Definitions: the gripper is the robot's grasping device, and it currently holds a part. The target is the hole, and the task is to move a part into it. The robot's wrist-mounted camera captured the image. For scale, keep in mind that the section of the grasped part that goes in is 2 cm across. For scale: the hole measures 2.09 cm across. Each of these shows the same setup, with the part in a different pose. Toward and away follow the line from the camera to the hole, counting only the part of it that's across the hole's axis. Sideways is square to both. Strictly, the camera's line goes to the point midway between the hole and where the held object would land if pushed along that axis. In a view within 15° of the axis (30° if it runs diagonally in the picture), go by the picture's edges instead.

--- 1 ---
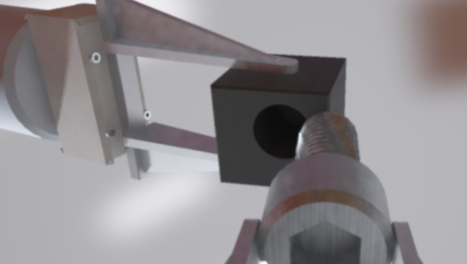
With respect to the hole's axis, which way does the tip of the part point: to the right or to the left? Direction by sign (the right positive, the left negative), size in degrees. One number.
-7.4
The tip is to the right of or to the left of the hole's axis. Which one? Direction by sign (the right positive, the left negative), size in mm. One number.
15.1
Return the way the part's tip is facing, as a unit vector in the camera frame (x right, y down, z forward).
[0.02, -0.46, 0.89]

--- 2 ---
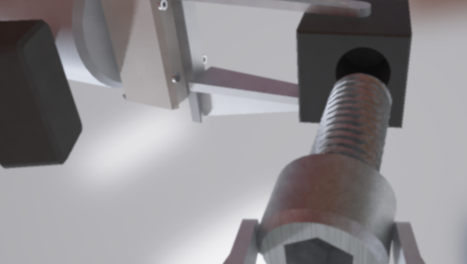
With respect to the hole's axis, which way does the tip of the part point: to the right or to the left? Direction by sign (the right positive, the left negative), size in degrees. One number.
5.1
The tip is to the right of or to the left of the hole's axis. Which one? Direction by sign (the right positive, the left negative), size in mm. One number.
0.4
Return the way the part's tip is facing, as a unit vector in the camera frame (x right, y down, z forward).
[0.21, -0.68, 0.70]

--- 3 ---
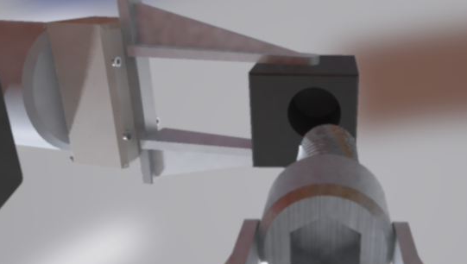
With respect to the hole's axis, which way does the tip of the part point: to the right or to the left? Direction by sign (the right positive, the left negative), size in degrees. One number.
0.0
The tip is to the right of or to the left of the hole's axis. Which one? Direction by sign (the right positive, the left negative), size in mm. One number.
6.0
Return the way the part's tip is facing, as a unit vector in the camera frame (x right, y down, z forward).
[0.02, -0.38, 0.92]

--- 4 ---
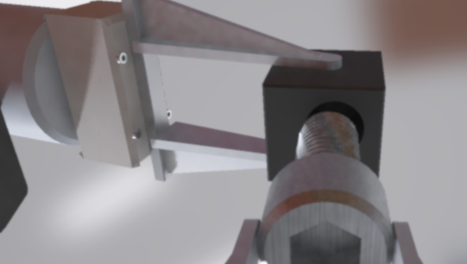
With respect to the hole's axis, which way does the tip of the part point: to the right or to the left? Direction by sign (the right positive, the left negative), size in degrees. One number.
-2.6
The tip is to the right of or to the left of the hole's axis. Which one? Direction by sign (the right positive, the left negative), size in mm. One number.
-1.8
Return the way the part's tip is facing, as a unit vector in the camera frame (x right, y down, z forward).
[0.02, -0.46, 0.89]

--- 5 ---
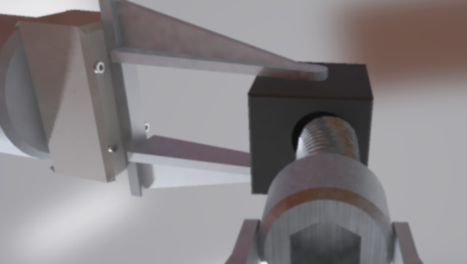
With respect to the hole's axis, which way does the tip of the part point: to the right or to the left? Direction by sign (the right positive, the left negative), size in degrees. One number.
0.0
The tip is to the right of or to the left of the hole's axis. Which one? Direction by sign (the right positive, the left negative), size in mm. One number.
2.3
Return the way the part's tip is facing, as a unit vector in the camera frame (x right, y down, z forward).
[0.02, -0.43, 0.90]

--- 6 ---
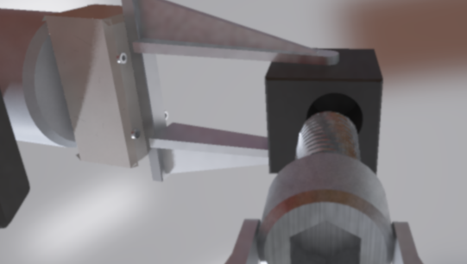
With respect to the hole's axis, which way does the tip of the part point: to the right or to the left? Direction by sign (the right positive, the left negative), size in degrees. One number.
0.0
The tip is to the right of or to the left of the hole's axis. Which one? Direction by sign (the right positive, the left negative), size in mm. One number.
-2.2
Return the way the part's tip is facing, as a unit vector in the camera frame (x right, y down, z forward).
[0.02, -0.46, 0.89]

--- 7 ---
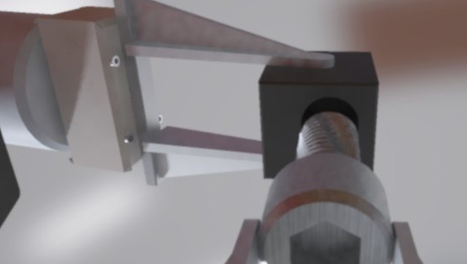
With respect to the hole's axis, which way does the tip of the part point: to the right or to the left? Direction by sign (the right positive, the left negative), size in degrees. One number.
0.1
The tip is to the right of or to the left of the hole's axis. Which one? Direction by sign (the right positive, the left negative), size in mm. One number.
-0.3
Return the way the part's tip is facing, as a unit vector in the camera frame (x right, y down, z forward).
[0.02, -0.46, 0.89]

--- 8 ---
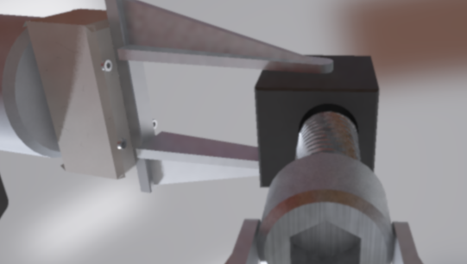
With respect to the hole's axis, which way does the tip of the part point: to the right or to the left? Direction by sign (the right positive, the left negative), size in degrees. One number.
0.0
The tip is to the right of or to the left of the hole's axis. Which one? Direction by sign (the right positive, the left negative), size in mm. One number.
0.0
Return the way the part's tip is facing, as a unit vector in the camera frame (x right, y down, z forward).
[0.02, -0.46, 0.89]
